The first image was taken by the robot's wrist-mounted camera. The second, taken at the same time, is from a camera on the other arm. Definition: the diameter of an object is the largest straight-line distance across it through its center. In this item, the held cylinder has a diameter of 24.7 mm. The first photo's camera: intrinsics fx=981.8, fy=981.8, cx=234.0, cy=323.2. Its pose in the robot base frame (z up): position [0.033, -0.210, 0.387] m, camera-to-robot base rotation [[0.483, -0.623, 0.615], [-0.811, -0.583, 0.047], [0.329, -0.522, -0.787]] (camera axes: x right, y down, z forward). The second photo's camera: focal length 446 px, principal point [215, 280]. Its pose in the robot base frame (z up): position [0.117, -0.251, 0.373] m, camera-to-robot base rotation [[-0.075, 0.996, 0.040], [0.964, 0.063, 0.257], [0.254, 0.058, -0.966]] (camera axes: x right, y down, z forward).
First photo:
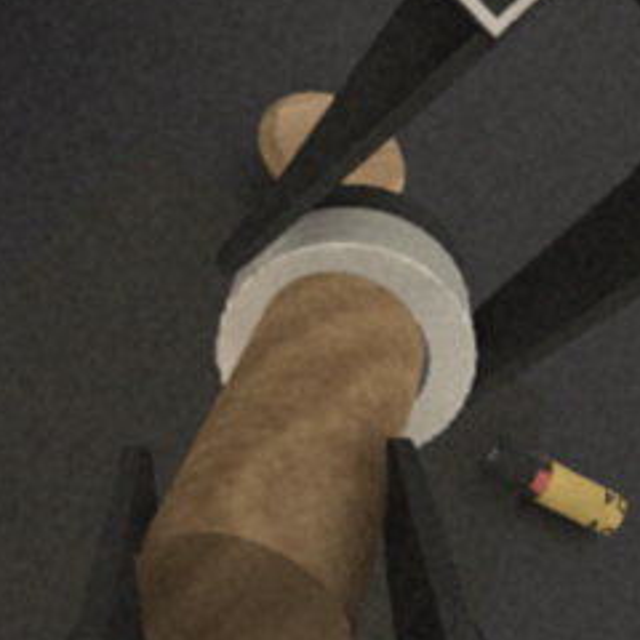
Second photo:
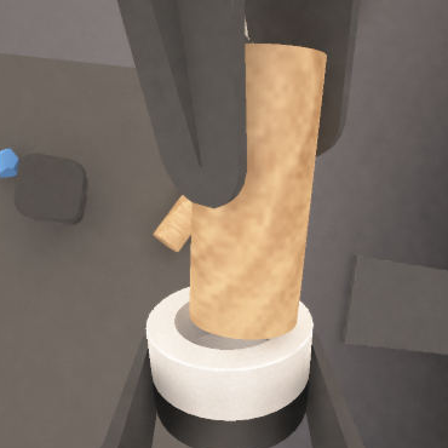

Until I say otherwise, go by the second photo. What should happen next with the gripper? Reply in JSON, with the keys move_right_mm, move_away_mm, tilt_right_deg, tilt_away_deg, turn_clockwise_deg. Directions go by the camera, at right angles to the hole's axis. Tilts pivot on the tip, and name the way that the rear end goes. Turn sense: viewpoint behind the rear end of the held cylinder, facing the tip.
{"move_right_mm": -3.3, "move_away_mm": 2.6, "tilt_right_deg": -4, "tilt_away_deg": -8, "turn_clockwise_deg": 0}
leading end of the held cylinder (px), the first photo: [340, 344]
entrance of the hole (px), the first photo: [343, 361]
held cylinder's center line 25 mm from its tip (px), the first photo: [300, 448]
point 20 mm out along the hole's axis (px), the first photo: [336, 438]
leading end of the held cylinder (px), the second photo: [242, 315]
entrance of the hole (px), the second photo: [228, 317]
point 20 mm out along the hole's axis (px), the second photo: [226, 239]
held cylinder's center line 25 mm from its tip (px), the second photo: [250, 207]
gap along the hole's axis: 2 mm
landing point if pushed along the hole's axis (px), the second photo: [242, 323]
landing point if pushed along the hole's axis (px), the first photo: [340, 337]
